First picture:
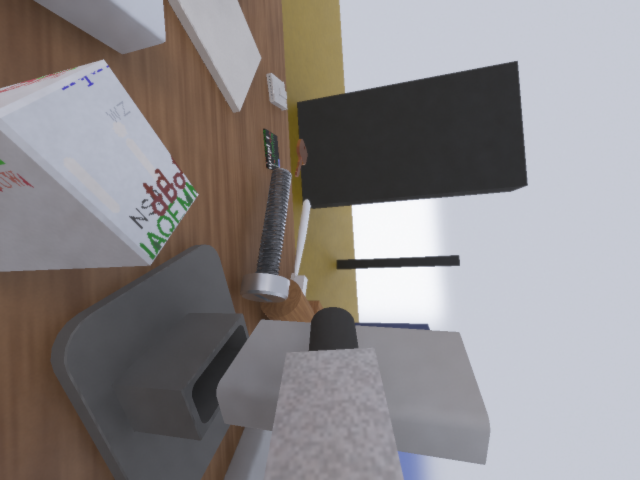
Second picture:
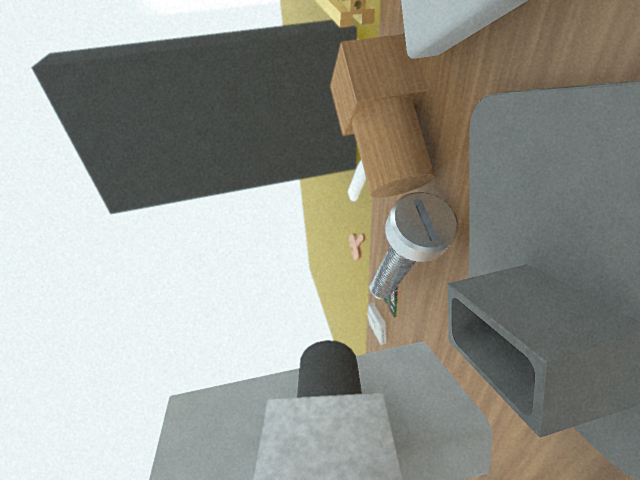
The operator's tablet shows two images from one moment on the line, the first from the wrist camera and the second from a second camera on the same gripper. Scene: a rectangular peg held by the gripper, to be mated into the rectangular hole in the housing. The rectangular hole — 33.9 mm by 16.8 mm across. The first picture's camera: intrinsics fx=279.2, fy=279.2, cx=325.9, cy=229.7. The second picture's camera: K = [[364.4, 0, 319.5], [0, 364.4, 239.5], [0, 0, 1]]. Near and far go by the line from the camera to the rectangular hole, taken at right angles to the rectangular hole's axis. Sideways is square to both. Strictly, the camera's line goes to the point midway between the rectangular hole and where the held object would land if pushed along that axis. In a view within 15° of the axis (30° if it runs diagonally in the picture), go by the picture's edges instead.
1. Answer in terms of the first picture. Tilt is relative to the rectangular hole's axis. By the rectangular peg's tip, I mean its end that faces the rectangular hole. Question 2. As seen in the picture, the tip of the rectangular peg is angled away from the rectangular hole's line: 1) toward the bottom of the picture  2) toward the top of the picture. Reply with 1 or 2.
2
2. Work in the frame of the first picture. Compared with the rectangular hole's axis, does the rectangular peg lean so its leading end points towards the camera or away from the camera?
towards
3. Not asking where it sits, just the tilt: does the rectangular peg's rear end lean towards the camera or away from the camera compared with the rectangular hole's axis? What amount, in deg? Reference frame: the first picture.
away, 2.5 deg
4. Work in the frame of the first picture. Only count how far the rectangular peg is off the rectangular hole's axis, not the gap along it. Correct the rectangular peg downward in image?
Yes
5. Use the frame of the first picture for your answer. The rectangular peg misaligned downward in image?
No
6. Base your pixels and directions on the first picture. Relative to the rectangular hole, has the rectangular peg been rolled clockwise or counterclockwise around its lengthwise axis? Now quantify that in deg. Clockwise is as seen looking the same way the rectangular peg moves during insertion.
0.0 deg
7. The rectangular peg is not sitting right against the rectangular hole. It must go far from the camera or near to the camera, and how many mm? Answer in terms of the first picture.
Far from the camera, by 9 mm.
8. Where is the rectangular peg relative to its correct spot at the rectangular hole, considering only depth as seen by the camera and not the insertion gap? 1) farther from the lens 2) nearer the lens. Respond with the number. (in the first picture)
2
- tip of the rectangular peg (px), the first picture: (246, 365)
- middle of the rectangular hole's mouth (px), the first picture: (225, 368)
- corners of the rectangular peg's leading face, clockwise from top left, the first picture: (263, 316), (269, 348), (225, 428), (214, 388)
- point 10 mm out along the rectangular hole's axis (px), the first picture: (249, 370)
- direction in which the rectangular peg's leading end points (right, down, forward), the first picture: [-0.97, 0.01, 0.23]
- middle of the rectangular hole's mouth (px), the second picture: (486, 349)
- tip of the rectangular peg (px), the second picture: (450, 399)
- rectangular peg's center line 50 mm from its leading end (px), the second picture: (254, 447)
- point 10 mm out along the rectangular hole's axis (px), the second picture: (452, 359)
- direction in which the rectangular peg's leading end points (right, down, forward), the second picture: [0.97, -0.15, 0.17]
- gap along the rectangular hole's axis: 14 mm
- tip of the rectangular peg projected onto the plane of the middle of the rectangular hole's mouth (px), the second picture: (497, 384)
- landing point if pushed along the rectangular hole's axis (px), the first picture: (212, 363)
